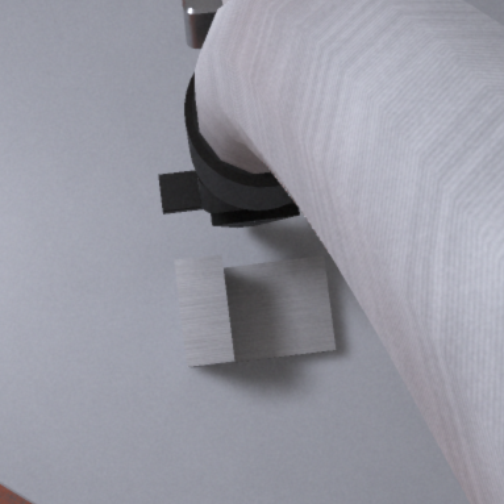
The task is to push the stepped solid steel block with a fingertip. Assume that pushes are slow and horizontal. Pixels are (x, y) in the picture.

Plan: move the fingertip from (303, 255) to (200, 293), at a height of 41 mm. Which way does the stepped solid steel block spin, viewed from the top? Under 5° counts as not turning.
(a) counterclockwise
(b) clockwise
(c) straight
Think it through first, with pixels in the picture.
In the picture, it goes mostly left.
The center of mass is at (232, 313).
The push's line passes above the center of mass.
Pushing left, above the center of mass, turns it counterclockwise.
Answer: a
